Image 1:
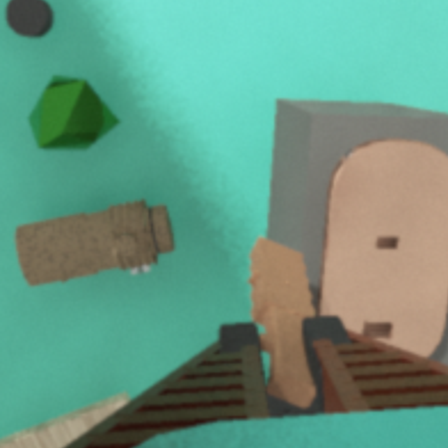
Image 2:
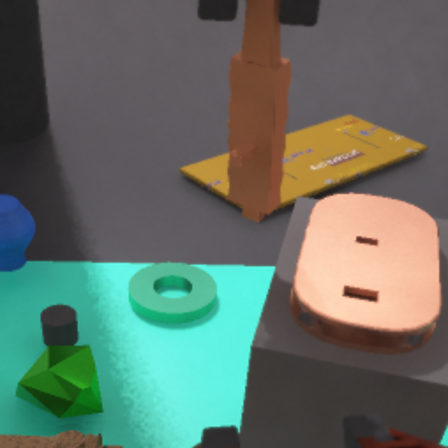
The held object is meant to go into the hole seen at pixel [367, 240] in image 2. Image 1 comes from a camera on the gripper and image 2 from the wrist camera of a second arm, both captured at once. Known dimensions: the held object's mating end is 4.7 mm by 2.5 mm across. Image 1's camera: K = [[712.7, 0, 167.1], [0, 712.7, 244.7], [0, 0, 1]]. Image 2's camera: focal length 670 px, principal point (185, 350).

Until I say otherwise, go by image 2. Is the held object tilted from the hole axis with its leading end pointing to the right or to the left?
right
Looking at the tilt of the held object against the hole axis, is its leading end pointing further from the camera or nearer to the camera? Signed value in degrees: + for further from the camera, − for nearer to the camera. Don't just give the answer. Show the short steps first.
If it were straight, the held object would be seen about 62° from end-on
It's seen about 54° from end-on
Its rear end leans 62 - 54 = 8° nearer to the camera, so its leading end points further from the camera
=> 8
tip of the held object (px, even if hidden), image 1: (275, 248)
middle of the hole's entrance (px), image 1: (387, 242)
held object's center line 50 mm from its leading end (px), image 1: (286, 348)
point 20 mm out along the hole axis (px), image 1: (409, 263)
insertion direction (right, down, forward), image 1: [0.05, -0.24, 0.97]
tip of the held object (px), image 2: (253, 217)
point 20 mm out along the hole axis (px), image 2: (386, 163)
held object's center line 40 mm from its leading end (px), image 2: (260, 53)
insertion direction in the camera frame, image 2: [-0.04, 0.76, 0.64]
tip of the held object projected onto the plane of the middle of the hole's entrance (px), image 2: (252, 226)
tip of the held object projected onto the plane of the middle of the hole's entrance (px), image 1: (274, 245)
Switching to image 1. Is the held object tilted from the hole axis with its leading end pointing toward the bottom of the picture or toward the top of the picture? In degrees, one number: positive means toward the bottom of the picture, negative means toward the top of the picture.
-8
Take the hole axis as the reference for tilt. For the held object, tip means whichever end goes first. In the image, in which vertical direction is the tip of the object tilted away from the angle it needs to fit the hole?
Up
